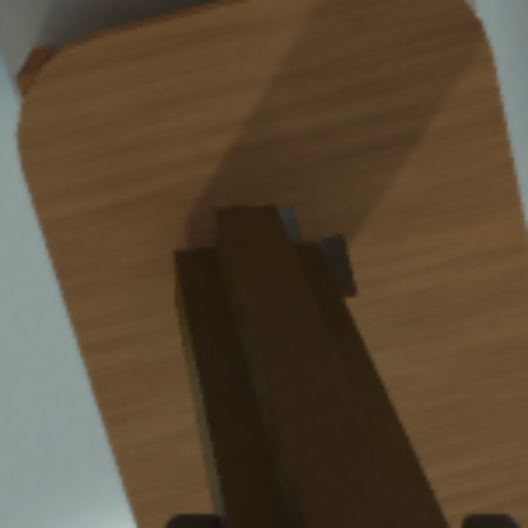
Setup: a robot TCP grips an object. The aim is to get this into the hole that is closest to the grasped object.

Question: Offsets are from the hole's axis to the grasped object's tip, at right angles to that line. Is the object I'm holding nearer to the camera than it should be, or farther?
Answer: It's nearer than it should be.

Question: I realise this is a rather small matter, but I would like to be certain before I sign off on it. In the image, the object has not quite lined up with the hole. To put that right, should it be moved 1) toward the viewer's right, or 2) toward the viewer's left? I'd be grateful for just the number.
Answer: 1

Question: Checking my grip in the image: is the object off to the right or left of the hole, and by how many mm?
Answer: Left, 4 mm

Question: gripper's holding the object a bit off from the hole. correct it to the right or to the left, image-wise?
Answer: to the right

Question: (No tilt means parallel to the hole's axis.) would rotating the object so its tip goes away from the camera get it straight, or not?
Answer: yes

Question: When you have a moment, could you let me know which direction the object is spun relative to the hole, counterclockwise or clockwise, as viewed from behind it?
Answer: Clockwise

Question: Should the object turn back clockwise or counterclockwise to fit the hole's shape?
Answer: counterclockwise

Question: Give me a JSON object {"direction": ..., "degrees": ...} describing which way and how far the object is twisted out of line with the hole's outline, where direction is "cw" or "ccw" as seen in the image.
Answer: {"direction": "cw", "degrees": 13}

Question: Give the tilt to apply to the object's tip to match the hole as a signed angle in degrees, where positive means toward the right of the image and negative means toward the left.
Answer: +5°
